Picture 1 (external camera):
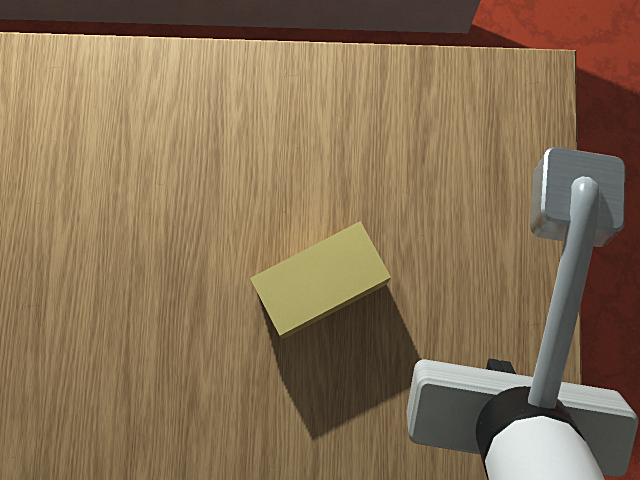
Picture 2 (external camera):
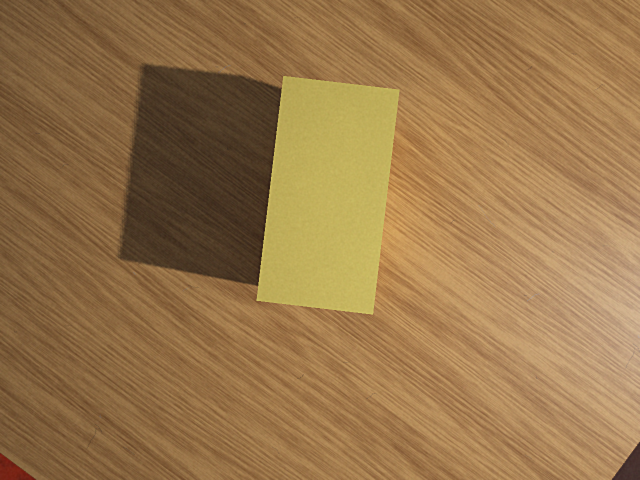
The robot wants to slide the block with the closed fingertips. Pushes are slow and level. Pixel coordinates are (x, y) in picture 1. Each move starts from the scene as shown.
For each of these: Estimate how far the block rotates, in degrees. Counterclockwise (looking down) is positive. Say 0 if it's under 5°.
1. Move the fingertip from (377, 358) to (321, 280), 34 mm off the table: 0
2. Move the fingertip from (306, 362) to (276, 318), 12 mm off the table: -19
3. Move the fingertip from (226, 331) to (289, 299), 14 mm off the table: 0
